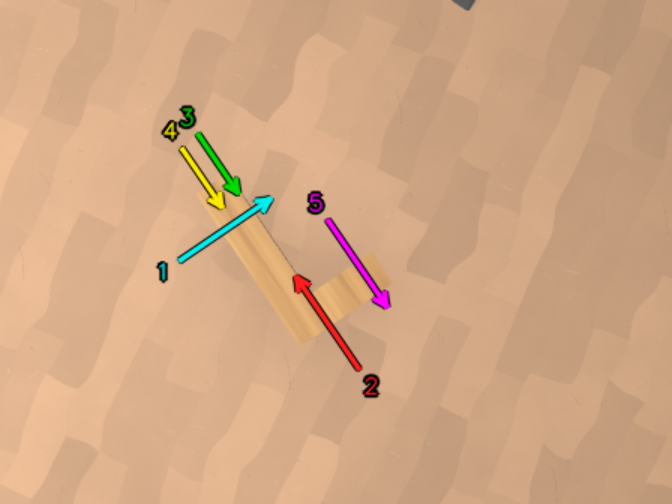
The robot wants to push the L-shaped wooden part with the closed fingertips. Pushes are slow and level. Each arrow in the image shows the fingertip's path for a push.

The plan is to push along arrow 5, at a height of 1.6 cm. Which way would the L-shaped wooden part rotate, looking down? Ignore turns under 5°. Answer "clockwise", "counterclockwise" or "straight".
clockwise

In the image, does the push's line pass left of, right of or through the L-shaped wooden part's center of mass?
Right of it

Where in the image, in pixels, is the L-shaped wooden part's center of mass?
(290, 269)

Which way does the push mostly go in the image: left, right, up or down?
down
